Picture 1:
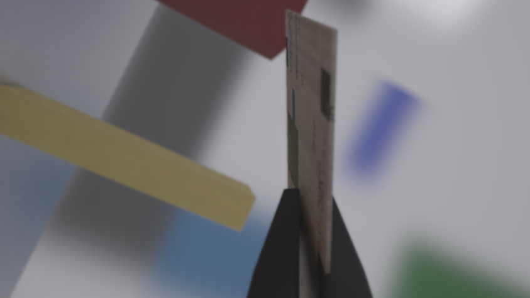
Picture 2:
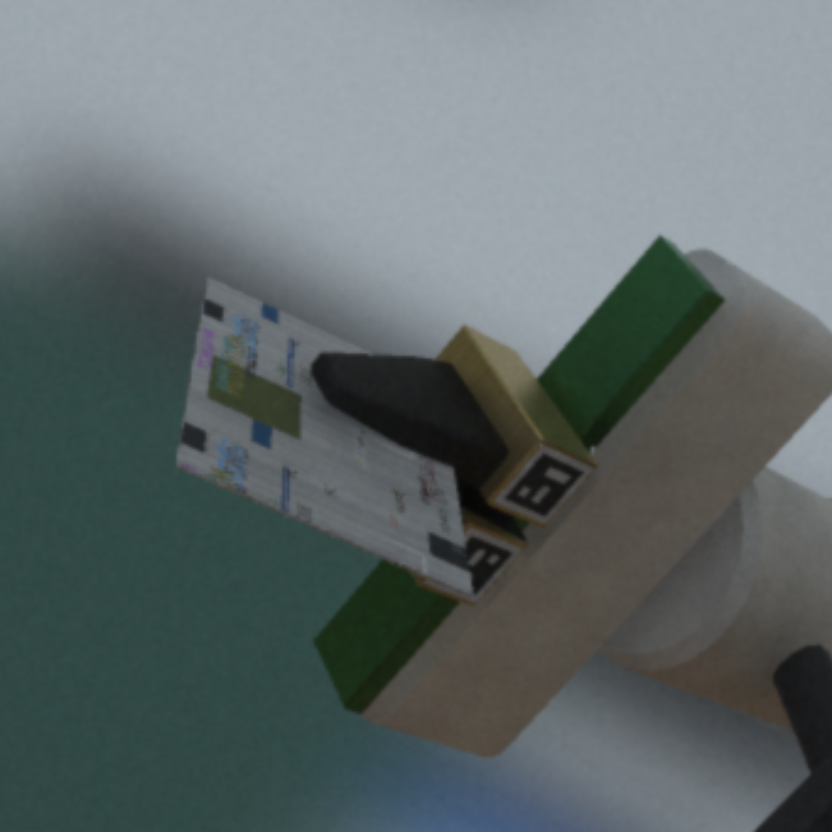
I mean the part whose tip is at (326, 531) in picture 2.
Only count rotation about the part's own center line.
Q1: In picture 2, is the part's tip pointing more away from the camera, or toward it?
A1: toward

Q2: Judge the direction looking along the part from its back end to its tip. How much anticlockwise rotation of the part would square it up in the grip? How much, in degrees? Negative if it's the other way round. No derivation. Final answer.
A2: 10

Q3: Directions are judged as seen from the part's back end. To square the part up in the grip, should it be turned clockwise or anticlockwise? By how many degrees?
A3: 10° anticlockwise

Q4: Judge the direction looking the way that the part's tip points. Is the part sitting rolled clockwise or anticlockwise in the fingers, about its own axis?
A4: clockwise

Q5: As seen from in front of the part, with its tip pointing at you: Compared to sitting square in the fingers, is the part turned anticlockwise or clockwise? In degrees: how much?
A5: 10° anticlockwise
